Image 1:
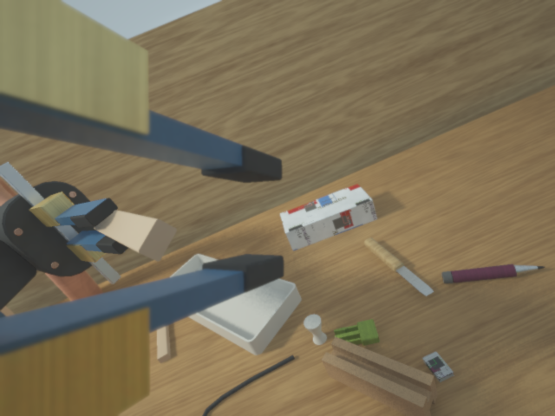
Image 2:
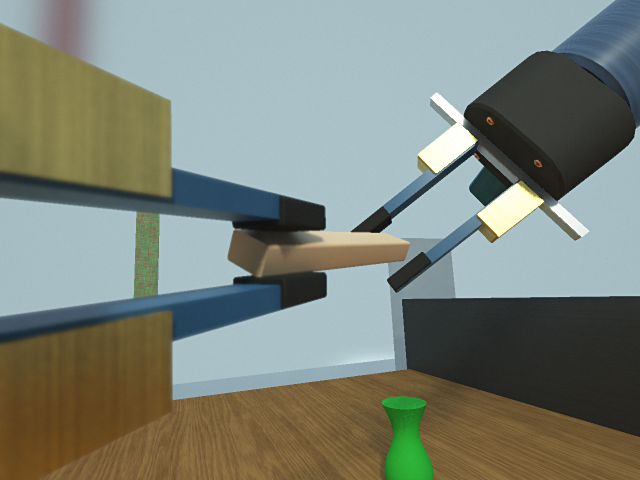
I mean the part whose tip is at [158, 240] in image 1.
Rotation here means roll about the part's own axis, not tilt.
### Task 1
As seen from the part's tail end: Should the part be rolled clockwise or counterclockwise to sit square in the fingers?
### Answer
Counterclockwise
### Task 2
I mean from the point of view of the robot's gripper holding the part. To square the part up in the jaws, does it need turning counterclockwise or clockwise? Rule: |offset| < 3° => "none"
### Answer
Counterclockwise
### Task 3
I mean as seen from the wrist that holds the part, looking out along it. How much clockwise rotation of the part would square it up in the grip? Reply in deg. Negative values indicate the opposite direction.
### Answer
-21
